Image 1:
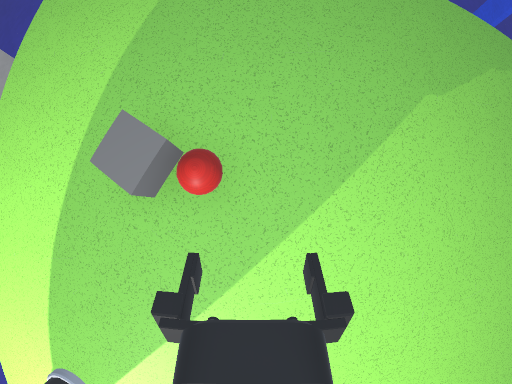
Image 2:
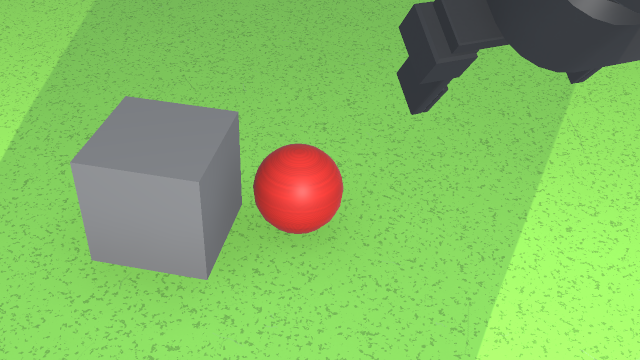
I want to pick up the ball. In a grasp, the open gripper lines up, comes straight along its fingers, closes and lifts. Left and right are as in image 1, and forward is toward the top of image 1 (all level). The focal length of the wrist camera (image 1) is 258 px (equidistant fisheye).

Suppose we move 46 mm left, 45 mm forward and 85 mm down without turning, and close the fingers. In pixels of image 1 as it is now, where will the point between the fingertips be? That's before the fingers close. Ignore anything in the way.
(204, 196)

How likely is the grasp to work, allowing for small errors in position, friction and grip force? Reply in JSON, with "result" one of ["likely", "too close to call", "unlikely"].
{"result": "unlikely"}

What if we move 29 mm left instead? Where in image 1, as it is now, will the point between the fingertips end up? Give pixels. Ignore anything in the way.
(206, 262)

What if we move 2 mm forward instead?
(252, 259)

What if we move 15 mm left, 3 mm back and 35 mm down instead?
(233, 257)

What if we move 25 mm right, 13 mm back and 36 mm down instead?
(284, 268)

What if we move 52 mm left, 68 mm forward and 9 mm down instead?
(176, 157)

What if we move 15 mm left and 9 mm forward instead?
(227, 249)

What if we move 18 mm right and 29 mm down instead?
(277, 254)

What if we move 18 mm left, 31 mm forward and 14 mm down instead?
(225, 212)
